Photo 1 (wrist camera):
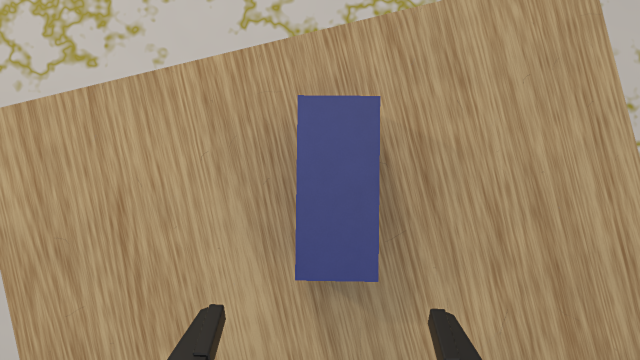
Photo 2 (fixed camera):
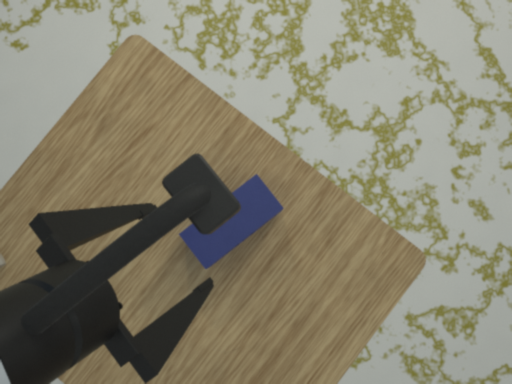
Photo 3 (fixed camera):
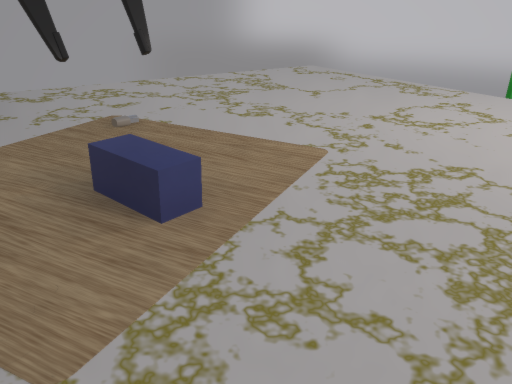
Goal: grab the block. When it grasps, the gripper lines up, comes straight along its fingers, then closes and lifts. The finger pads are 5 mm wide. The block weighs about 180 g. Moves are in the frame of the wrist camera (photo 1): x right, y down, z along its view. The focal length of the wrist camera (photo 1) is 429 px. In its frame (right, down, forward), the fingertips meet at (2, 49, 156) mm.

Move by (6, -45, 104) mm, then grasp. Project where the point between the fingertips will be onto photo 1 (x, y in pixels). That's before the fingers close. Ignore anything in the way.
(333, 185)

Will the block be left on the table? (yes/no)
no

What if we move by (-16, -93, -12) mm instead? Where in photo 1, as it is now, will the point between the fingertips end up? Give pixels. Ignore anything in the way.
(278, 47)

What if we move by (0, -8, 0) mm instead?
(326, 291)

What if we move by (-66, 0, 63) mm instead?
(195, 275)

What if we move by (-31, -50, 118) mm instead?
(274, 178)
